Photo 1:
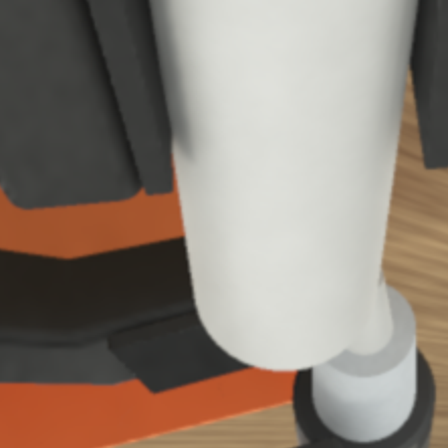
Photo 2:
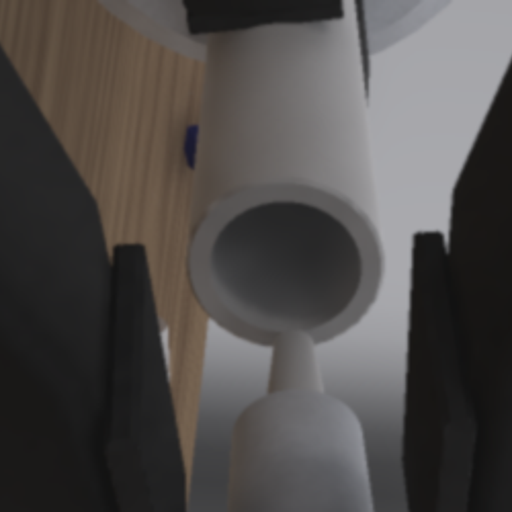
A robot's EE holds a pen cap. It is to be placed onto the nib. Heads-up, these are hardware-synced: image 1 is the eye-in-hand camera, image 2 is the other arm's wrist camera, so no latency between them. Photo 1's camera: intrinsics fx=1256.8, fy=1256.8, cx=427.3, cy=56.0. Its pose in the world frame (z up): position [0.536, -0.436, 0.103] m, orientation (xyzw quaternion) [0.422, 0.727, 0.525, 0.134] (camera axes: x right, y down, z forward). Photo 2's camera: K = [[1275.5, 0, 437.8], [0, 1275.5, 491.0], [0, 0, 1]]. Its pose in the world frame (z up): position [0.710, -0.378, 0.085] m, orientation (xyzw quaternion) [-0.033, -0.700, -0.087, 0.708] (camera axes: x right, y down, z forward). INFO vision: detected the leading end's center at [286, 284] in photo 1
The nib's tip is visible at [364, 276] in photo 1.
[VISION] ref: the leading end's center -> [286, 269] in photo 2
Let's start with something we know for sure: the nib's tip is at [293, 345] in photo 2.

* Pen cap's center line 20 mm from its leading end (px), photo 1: [286, 161]
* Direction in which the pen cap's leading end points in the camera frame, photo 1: [-0.09, 0.56, 0.82]
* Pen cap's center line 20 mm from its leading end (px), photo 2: [285, 143]
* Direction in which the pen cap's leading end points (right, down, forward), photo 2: [0.09, 0.66, -0.74]
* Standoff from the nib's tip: 0.9 mm
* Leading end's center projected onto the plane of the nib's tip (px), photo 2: [286, 276]
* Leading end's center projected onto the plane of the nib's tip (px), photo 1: [287, 288]

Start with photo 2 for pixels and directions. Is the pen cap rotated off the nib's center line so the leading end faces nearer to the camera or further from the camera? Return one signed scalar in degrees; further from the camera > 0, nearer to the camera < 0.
-3

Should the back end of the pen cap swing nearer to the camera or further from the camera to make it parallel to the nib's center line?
Nearer

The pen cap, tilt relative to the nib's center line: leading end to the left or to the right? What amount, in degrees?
1° left

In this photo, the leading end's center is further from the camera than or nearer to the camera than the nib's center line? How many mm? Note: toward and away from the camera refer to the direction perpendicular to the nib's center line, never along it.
6.3 mm nearer

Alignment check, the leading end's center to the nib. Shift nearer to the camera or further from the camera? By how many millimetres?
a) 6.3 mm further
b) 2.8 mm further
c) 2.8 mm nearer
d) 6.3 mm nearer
a
